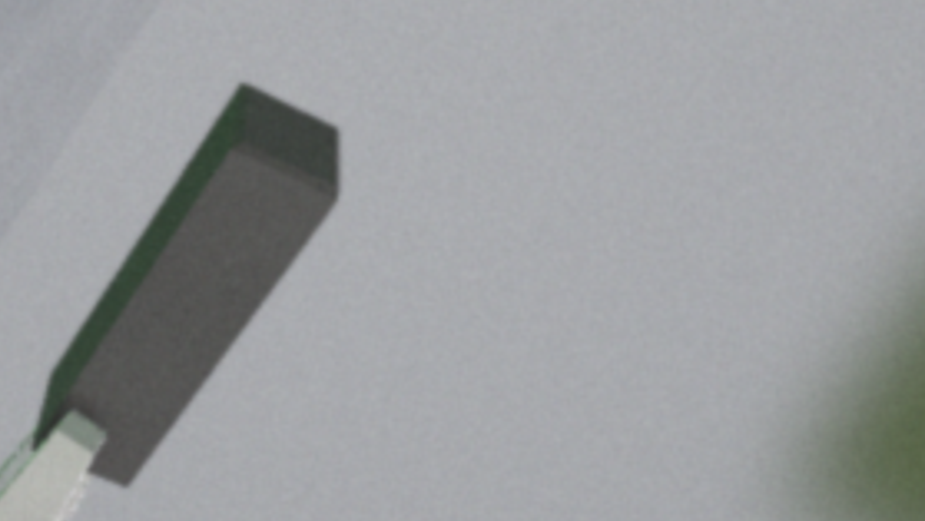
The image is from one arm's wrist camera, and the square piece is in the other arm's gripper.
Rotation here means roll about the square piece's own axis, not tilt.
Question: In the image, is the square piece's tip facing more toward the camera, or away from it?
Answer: toward

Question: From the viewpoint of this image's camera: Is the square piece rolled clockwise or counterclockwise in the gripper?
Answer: counterclockwise

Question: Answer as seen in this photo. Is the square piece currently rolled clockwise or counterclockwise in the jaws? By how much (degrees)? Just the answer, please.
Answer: counterclockwise, 15.9°

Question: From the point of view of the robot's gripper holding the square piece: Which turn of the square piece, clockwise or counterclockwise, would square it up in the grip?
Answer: counterclockwise
